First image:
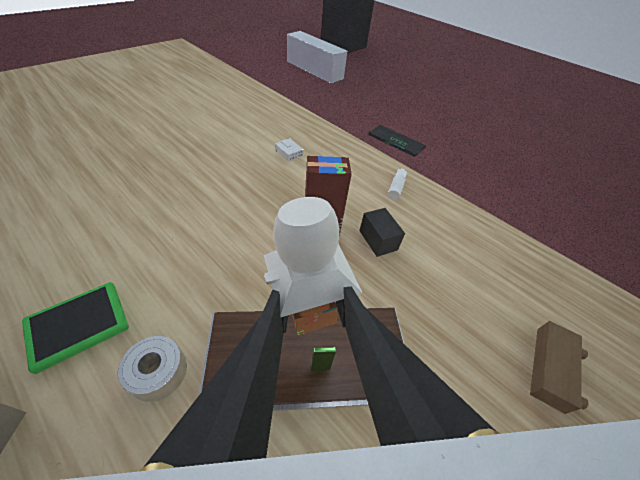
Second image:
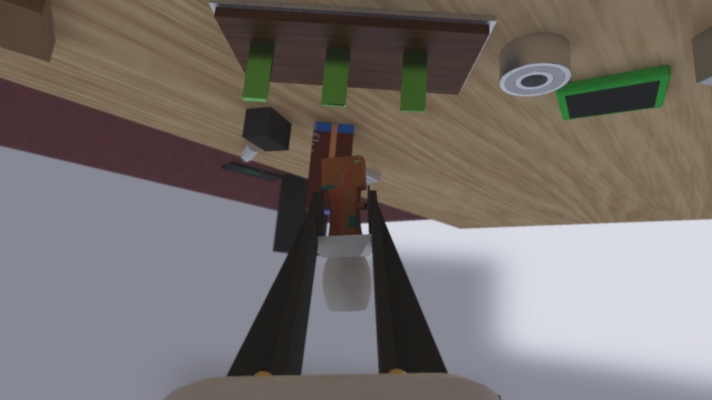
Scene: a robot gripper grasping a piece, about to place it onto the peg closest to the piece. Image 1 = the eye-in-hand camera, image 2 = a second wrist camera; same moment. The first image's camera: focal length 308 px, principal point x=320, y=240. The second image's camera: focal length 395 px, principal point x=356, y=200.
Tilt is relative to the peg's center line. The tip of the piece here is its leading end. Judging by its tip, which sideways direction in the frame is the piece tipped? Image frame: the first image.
Right
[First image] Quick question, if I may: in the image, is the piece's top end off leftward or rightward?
It is off 7° leftward.
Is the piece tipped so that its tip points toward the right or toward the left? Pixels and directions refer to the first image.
Its tip points toward the right.
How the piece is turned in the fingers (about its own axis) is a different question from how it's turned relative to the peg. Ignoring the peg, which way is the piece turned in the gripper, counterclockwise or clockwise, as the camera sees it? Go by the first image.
It's turned counterclockwise in the gripper.
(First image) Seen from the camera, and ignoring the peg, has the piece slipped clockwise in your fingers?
No
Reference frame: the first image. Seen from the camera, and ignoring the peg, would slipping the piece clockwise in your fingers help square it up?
Yes
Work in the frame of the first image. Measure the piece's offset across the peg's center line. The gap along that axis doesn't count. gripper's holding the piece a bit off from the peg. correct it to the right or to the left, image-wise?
to the right
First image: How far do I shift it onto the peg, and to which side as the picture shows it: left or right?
9.3 mm to the right
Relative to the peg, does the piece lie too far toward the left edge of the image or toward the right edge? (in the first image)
It lies too far toward the left edge.
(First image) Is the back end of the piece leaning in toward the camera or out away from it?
away
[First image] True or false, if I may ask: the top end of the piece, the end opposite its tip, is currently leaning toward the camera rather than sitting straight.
False
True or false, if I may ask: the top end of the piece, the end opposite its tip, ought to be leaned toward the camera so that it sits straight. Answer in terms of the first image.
True
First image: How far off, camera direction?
3.3 mm too far from the camera.
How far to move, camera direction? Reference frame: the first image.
3.3 mm toward the camera.
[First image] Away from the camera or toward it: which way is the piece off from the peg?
away
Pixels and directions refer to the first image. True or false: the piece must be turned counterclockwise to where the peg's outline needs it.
False
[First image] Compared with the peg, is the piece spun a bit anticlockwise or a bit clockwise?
anticlockwise
